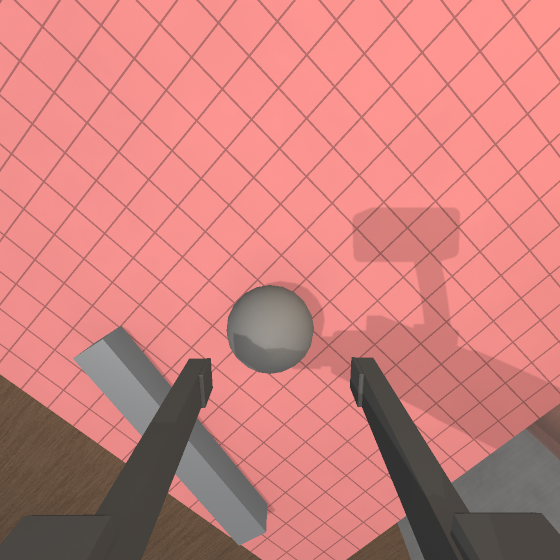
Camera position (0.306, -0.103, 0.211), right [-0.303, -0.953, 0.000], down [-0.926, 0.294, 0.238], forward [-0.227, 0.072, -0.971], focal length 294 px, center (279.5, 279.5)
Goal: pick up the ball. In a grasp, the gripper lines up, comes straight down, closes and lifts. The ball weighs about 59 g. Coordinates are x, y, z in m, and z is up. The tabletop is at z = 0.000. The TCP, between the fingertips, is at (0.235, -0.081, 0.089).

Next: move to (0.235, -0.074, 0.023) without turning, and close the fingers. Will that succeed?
Yes
